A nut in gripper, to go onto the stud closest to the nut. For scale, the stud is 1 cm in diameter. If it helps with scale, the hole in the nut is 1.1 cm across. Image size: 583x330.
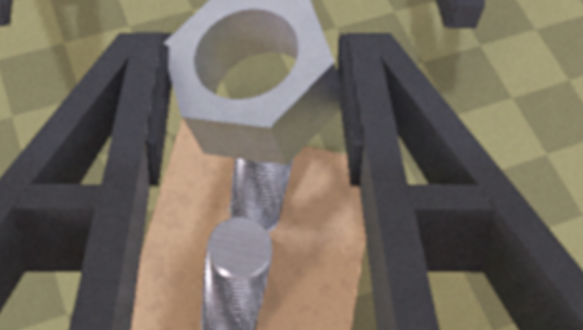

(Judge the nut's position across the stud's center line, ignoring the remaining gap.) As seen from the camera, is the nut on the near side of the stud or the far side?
near

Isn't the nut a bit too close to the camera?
Yes

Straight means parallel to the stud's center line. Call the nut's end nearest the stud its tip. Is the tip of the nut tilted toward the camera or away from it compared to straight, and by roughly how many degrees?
Away from the camera, 3.1°

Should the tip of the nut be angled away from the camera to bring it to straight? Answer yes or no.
no
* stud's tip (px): [240, 246]
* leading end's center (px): [264, 95]
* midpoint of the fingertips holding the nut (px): [255, 53]
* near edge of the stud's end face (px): [235, 277]
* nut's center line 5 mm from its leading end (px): [253, 71]
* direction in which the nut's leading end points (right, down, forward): [0.22, 0.55, 0.81]
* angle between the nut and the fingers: 67.1 degrees
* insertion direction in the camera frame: [-0.08, 0.57, 0.82]
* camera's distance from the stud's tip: 14.4 cm
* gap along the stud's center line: 43.7 mm
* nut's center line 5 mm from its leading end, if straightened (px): [267, 69]
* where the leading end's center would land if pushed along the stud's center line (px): [239, 253]
